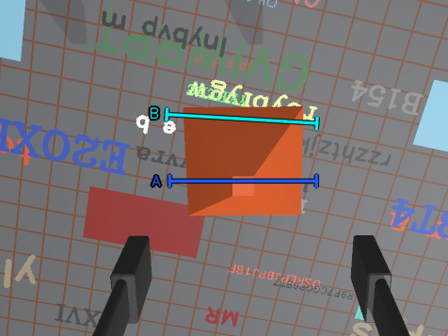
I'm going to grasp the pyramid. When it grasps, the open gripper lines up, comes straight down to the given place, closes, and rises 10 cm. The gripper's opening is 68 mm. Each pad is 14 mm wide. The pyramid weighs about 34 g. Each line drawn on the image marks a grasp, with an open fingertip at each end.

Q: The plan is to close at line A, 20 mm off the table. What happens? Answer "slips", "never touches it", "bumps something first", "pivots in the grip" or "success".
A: slips
